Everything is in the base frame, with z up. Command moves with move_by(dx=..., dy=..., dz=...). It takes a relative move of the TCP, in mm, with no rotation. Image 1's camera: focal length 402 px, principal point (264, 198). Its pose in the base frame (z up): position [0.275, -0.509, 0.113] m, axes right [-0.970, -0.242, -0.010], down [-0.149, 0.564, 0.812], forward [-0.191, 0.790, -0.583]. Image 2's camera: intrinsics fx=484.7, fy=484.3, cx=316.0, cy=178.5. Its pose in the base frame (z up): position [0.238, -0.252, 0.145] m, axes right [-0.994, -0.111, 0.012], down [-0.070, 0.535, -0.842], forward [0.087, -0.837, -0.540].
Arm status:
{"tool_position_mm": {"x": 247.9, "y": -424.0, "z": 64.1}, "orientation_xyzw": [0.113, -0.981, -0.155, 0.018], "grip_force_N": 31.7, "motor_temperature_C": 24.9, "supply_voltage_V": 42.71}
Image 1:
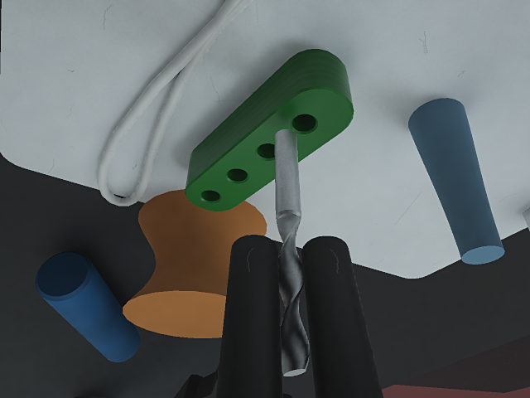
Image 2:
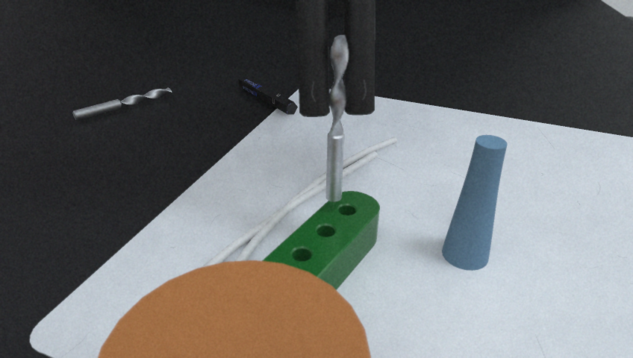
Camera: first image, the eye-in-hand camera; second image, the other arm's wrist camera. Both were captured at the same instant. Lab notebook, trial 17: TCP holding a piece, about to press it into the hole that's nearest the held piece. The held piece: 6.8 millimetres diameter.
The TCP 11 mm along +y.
move_by(dx=0.0, dy=11.0, dz=0.0)
